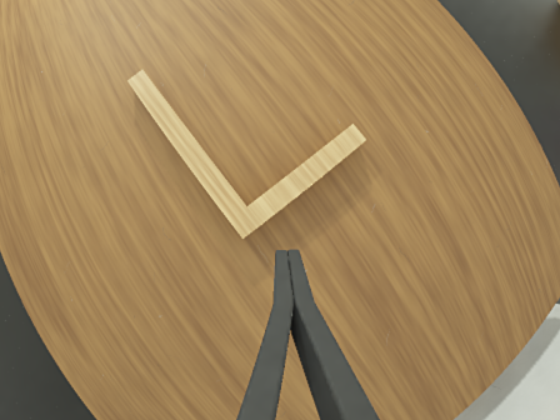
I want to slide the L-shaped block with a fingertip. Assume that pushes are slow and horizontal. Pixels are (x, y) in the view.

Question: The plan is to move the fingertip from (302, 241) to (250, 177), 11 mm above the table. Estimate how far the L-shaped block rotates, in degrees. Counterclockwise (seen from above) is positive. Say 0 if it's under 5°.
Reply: 0
